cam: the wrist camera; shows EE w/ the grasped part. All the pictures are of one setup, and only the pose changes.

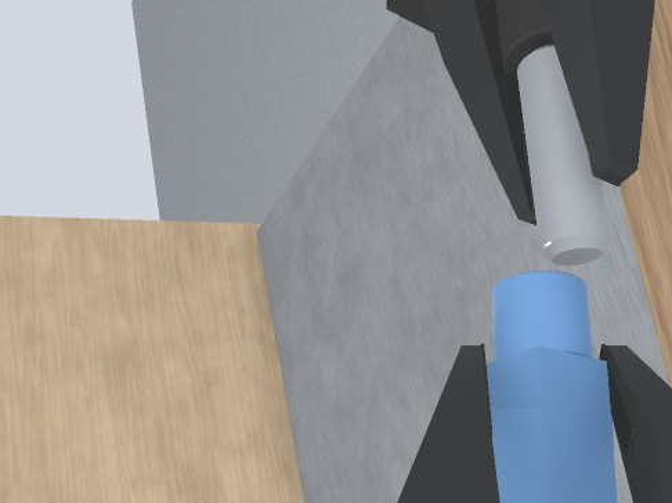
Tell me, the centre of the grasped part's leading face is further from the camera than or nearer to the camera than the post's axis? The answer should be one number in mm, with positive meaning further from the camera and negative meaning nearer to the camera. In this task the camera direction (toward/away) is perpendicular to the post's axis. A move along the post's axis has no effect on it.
+9.3

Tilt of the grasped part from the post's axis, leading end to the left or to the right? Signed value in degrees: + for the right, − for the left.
+3

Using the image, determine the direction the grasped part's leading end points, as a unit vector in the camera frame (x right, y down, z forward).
[0.00, -0.93, 0.36]

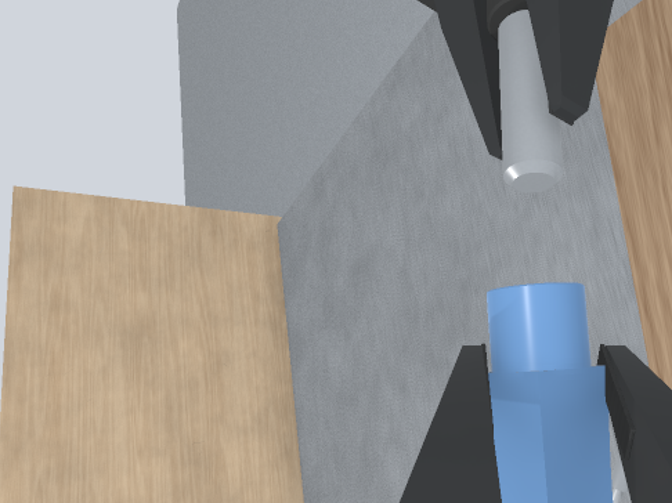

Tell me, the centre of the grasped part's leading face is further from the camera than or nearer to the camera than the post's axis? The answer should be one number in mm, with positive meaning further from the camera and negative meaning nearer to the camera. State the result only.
-8.2

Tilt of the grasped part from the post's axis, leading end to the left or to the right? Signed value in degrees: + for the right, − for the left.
-1

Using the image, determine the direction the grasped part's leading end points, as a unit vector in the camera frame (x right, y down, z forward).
[-0.06, -0.99, 0.10]

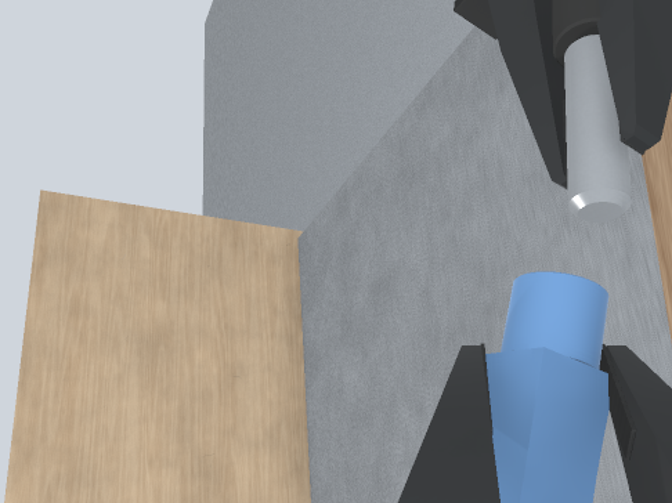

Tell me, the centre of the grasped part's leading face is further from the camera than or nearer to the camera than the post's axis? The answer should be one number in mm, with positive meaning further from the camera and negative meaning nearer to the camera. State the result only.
-3.6

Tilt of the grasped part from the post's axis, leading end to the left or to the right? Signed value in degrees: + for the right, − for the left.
+9

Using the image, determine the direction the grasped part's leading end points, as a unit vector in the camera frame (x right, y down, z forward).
[0.21, -0.93, 0.31]

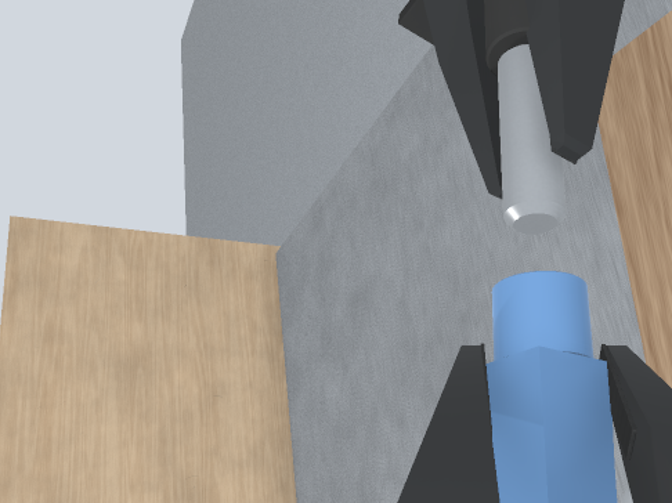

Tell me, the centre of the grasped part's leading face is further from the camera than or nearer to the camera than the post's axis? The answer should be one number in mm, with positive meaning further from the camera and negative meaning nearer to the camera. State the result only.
0.0

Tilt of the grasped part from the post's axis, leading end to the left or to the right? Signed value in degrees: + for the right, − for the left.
0

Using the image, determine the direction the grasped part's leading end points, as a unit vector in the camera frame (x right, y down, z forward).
[0.00, -0.93, 0.36]

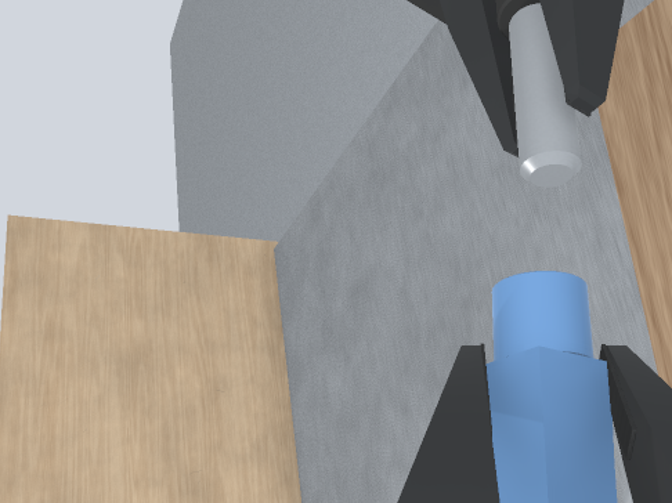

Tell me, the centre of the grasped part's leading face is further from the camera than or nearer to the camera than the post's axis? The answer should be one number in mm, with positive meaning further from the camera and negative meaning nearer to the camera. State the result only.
0.0

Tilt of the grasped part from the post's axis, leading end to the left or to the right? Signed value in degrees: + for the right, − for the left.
+1

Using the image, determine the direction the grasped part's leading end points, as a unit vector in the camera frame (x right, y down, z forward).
[0.00, -0.93, 0.36]

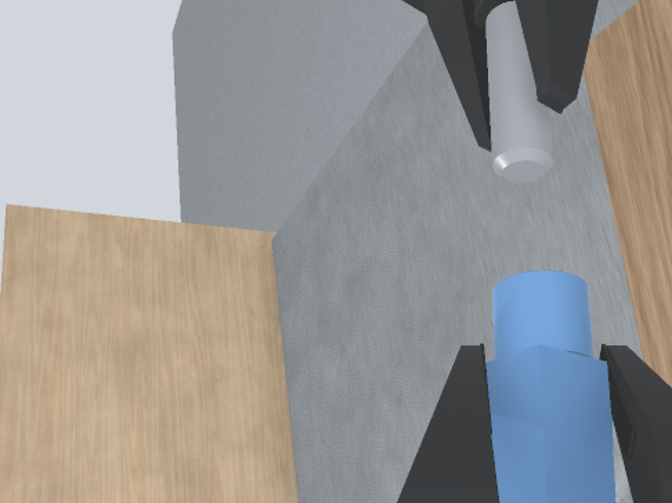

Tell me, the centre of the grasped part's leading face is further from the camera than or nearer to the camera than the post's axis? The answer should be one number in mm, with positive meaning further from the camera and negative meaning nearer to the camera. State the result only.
-0.8

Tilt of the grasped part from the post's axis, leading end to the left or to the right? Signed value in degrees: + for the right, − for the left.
+1

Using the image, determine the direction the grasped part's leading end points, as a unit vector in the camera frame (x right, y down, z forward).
[0.01, -0.93, 0.38]

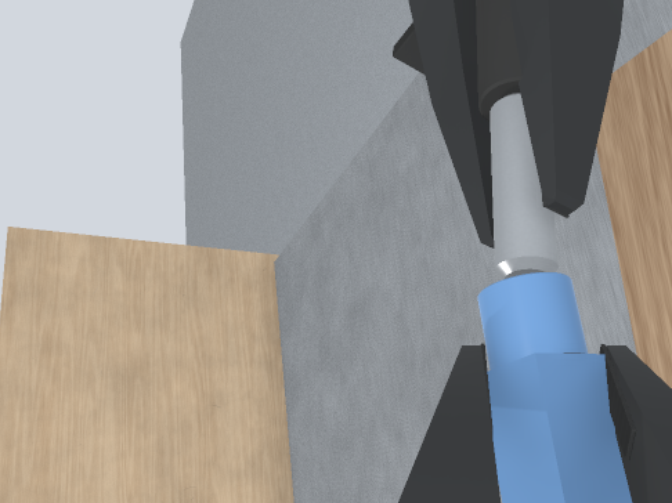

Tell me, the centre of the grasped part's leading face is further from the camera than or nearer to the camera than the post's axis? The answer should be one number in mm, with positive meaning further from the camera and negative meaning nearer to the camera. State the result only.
-4.4

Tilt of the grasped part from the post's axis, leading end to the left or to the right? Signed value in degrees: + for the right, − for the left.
-8

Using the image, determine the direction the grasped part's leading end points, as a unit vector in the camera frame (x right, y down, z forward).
[-0.15, -0.94, 0.31]
